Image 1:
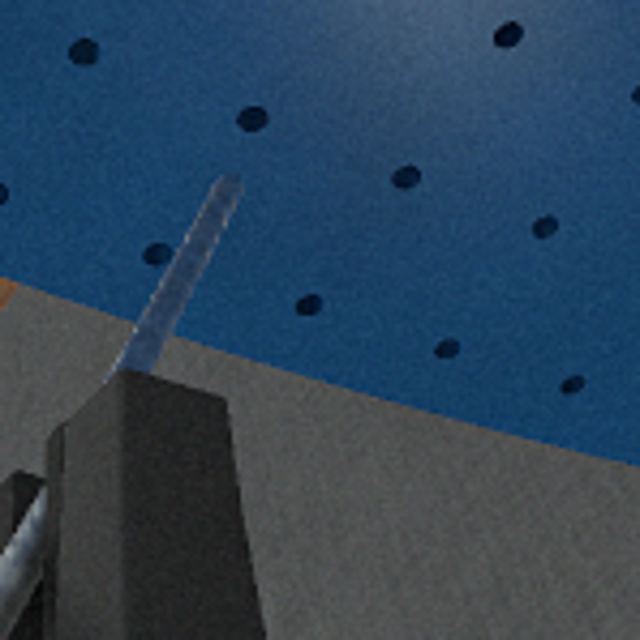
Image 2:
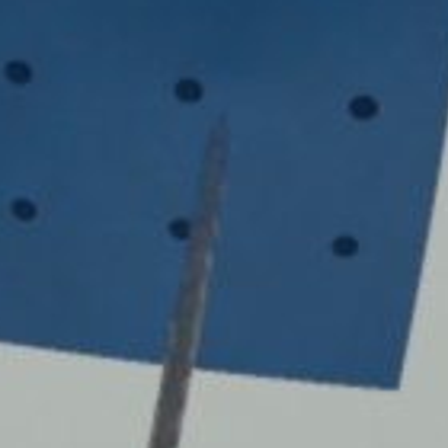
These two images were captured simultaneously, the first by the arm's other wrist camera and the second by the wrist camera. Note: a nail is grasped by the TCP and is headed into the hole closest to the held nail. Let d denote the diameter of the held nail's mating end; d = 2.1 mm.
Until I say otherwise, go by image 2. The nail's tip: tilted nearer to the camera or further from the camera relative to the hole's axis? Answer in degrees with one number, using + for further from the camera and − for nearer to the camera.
-25
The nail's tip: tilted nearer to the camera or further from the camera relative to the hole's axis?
Nearer
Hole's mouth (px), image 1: (252, 119)
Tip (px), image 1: (236, 172)
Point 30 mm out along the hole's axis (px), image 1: (342, 397)
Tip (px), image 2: (224, 112)
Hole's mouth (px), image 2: (188, 90)
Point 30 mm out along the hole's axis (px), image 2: (120, 340)
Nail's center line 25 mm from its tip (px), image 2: (169, 412)
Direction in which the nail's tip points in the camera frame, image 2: [0.19, -0.77, 0.61]
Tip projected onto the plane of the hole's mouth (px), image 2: (228, 94)
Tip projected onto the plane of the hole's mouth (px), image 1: (230, 151)
